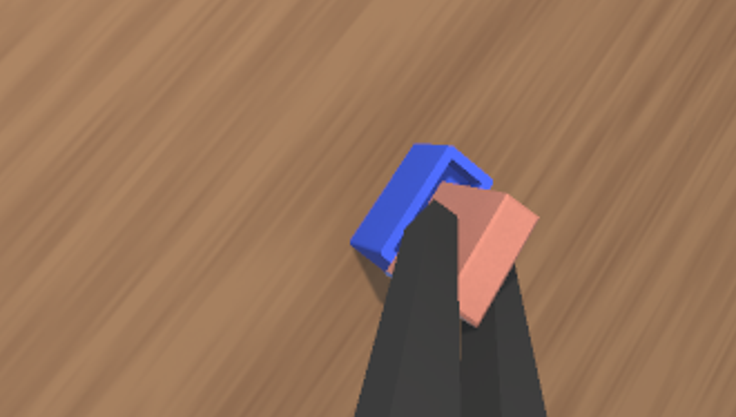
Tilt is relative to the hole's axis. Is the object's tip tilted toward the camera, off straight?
No.

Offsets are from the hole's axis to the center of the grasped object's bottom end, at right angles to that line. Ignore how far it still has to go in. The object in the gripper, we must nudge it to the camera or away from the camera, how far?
Away from the camera, 4.6 mm.

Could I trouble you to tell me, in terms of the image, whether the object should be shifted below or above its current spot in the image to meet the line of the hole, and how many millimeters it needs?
Above, 4.3 mm

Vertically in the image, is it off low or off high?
Low

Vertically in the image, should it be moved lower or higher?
Higher
